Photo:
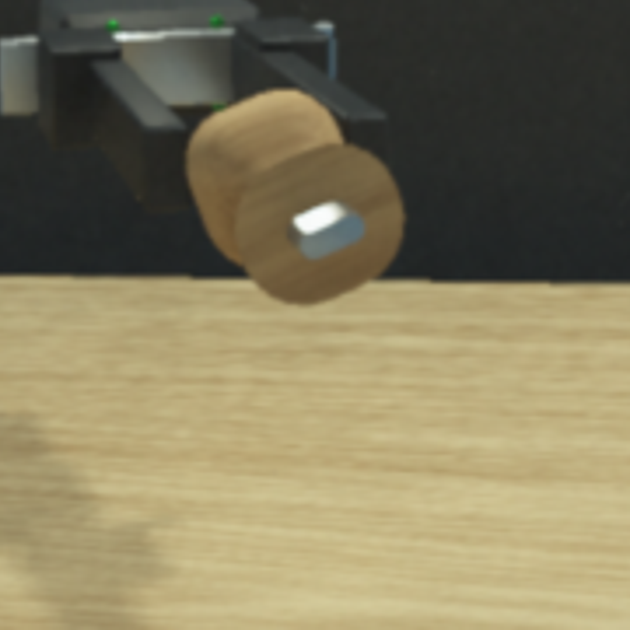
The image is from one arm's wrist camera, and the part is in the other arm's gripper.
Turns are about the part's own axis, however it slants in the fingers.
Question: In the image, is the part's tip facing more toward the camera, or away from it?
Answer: Toward
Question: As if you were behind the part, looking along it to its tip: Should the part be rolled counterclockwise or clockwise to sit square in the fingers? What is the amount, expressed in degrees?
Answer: 20° counterclockwise
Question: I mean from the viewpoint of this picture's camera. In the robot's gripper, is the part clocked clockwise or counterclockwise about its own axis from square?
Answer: Counterclockwise
